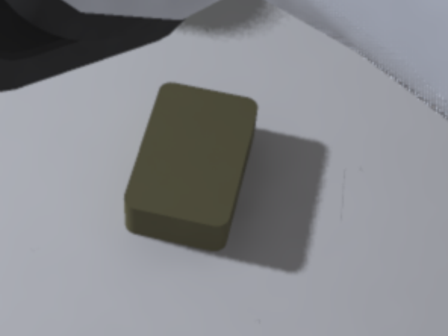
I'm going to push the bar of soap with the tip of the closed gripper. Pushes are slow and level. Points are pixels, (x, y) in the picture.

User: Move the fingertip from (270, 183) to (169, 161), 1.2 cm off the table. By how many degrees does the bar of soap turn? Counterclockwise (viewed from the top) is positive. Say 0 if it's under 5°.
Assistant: 0
